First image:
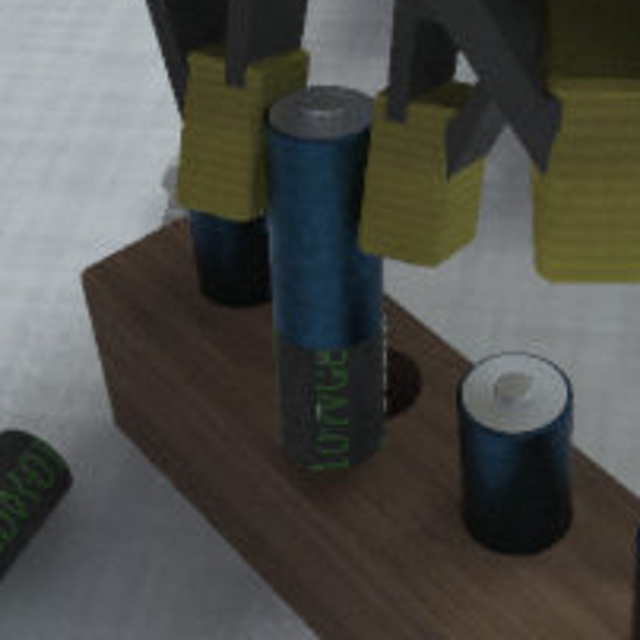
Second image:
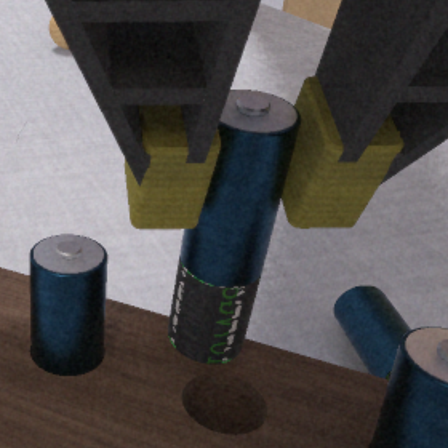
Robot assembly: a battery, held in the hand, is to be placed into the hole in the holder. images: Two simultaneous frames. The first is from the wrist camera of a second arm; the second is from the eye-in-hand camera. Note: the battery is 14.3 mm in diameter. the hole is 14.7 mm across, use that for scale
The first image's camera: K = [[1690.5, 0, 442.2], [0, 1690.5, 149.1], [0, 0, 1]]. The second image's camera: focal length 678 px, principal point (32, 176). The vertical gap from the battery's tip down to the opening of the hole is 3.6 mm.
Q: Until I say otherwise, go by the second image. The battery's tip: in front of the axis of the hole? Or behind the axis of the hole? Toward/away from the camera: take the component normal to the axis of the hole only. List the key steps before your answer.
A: The second image: leading end at (204, 336), hole at (223, 402)
The first image: leading end at (332, 437), hole at (370, 383)
Let g be the gap along the axis, d the offset away from the second image's camera, and s the offset to the right in the second image
s ≈ -4.9 mm
In the second image it looks 11.3 mm out along the axis: 0.73 g + 0.68 d + 0.02 s = 11.3
In the first image it looks -6.5 mm out along the axis: 0.69 g - 0.5 d + 0.52 s = -6.5
Solving: g = 3.6 mm, d = 12.9 mm
=> Behind
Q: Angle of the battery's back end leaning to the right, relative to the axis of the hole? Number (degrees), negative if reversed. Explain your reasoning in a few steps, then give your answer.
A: Leading end at (204, 336)
50 mm back along its center line: (252, 109)
If it were straight, that would be at (235, 88)
The difference has a component of 19.7 px to the right
At about 6.68 px/mm, that's 19.7 / 6.68 = 2.9 mm
Its back end leans asin(2.9 / 50) = 3° that way, so its leading end points to the left
=> +3
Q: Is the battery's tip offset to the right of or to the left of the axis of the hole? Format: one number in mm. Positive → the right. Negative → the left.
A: -4.9
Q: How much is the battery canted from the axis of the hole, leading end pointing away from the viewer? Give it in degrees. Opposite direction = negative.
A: +9
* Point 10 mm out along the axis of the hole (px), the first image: (366, 333)
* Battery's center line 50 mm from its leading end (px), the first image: (322, 111)
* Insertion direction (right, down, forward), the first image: [0.04, 0.78, 0.63]
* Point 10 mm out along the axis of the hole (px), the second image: (230, 358)
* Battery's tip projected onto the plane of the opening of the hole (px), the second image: (203, 350)
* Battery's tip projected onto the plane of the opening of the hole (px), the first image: (334, 455)
